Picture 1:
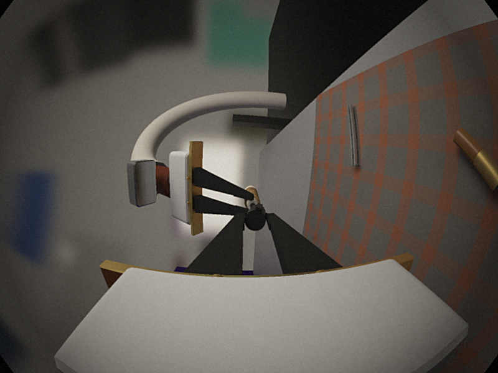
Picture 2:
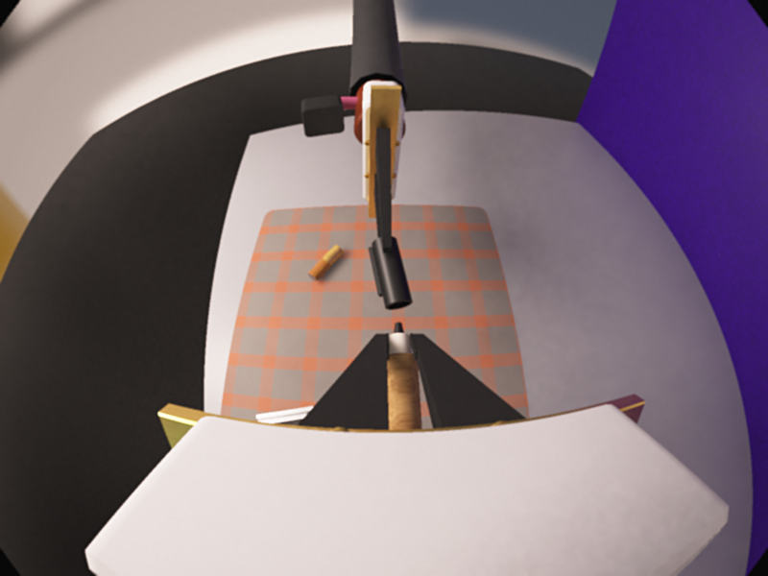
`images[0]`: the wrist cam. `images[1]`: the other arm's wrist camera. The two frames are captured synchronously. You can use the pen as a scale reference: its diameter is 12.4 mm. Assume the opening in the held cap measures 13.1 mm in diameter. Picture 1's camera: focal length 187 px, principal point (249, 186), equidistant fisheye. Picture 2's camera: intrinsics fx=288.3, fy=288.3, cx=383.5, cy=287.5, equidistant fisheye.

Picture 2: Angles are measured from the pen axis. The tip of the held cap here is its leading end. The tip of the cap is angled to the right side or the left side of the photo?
It is angled to the right side.
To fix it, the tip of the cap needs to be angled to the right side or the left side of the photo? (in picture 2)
It needs to be angled to the left side.
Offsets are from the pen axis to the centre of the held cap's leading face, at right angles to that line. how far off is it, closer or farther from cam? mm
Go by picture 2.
farther, 3.9 mm
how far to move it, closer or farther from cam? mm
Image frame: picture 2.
closer, 3.9 mm
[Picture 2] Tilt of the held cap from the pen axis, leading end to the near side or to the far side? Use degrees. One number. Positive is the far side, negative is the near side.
7
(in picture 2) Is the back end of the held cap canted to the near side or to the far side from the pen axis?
near side
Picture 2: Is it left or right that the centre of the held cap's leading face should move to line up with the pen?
left
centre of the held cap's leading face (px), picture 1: (257, 212)
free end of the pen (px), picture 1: (252, 207)
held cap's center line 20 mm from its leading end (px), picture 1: (256, 216)
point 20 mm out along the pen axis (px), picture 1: (253, 213)
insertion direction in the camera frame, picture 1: [-0.02, -0.18, 0.98]
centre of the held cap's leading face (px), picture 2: (399, 305)
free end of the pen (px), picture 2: (398, 323)
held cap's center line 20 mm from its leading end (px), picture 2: (391, 273)
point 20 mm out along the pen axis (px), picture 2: (396, 289)
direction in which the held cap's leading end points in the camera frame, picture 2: [0.20, 0.92, -0.33]
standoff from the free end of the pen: 12.0 mm
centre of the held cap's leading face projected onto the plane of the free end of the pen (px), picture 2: (400, 325)
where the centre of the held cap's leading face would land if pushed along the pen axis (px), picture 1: (256, 208)
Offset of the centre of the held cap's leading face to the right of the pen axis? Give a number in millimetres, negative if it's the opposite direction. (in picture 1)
3.5
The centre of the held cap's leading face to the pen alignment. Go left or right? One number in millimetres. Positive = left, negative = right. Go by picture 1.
3.5
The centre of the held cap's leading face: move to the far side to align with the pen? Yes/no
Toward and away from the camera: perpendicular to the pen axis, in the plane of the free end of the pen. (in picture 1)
no
